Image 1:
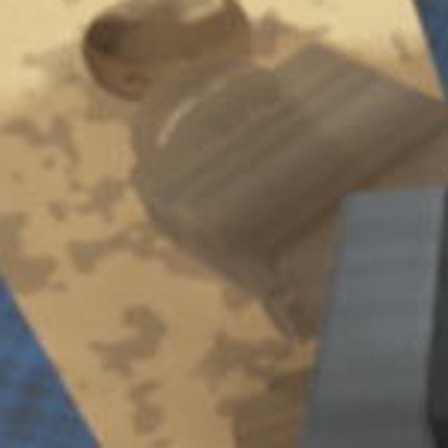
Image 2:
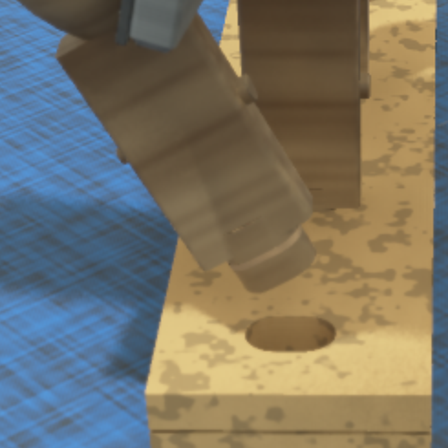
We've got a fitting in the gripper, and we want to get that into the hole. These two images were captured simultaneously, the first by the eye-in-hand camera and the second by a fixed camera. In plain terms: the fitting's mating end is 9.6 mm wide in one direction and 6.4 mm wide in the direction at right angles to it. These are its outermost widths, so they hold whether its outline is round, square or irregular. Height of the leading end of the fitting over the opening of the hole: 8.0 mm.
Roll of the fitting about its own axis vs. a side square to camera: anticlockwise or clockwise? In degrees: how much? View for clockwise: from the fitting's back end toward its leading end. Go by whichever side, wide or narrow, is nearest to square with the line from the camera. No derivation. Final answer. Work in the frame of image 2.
17.5° clockwise

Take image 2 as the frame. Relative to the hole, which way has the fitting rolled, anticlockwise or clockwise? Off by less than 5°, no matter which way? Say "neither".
neither

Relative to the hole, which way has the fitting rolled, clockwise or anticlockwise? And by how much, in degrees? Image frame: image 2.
2.4° anticlockwise

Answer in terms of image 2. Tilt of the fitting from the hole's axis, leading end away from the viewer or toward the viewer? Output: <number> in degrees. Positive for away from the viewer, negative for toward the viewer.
-3.7

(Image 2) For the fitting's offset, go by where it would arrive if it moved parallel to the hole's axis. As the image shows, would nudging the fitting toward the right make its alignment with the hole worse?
No

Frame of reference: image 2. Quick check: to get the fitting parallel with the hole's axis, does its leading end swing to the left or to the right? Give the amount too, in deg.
27.8° left

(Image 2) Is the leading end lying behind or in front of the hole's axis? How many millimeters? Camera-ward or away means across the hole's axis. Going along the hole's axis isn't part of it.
1.2 mm behind

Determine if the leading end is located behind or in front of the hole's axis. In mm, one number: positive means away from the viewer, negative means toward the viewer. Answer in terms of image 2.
1.2
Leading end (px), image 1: [194, 113]
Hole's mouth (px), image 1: [168, 43]
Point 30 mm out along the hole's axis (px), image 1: [205, 303]
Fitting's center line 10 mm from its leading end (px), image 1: [283, 162]
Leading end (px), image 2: [282, 271]
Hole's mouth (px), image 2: [290, 333]
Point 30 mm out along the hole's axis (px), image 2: [279, 103]
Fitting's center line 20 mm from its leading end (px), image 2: [192, 133]
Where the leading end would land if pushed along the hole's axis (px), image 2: [285, 328]
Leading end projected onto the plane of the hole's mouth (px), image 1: [185, 54]

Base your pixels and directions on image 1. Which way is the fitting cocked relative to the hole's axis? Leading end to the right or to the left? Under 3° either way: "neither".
Left

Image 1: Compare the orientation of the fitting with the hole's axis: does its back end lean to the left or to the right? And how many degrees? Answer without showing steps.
27.3° right
